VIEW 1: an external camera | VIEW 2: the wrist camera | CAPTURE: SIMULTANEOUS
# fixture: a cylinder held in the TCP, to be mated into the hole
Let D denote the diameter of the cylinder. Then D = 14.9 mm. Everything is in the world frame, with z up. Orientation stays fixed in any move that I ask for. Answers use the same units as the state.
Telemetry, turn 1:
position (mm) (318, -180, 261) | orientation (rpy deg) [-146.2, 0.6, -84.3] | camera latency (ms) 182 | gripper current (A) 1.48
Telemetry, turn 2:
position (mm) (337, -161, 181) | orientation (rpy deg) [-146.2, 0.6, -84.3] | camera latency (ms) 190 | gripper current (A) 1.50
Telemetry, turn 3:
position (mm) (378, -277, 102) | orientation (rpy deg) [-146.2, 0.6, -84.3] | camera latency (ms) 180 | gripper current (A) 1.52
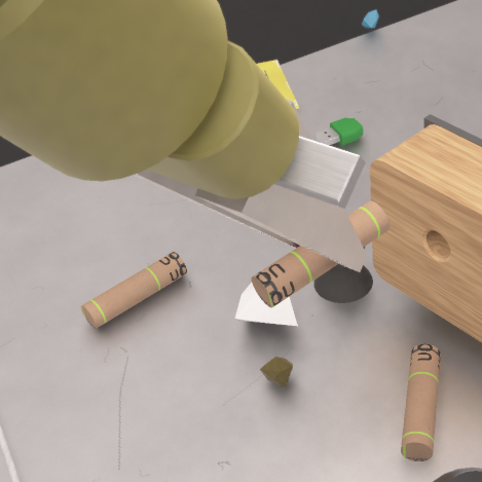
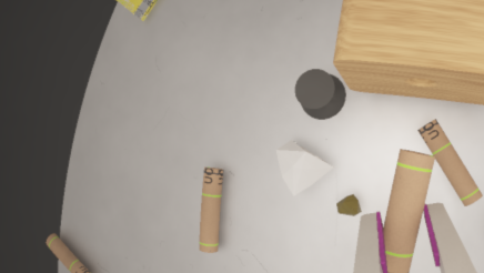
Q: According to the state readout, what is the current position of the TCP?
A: (378, -277, 102)
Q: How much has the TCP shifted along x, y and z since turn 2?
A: (41, -116, -79)
